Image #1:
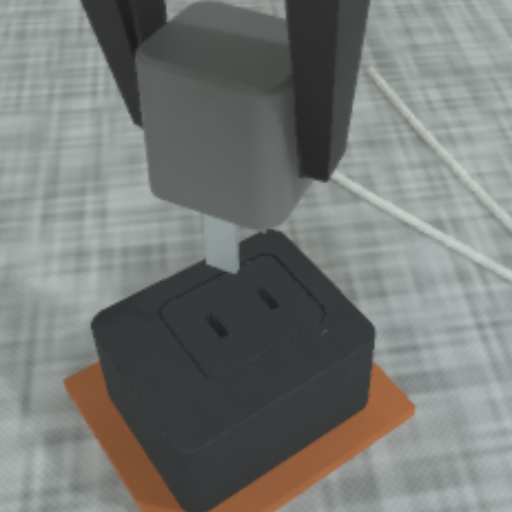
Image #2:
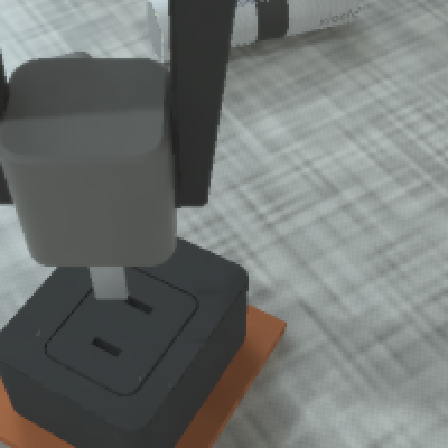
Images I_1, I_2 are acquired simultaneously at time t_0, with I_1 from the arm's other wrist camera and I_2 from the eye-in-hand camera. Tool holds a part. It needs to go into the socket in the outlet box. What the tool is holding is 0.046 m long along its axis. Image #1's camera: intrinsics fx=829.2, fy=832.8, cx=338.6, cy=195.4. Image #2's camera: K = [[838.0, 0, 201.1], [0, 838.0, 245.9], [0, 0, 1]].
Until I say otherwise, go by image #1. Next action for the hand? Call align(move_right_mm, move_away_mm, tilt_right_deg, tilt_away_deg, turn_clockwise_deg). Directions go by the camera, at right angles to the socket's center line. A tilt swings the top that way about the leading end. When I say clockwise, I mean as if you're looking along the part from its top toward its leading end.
align(0.1, 0.1, -2, -3, 30)
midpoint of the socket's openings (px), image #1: (242, 311)
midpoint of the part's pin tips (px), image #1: (237, 247)
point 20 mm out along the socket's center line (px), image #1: (238, 246)
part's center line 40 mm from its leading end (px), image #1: (234, 72)
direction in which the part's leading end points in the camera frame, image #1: [-0.06, 0.76, 0.64]
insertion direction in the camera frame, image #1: [-0.04, 0.73, 0.68]
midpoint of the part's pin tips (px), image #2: (114, 269)
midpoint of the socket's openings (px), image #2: (122, 325)
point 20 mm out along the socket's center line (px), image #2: (114, 270)
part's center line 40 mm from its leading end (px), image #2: (90, 130)
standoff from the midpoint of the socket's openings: 19.9 mm
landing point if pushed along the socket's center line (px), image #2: (123, 325)
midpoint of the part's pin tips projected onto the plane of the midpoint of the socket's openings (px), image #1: (241, 311)
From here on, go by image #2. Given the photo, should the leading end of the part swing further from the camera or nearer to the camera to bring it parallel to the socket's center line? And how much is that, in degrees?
nearer, 3°
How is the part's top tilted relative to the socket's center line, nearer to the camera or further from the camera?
nearer
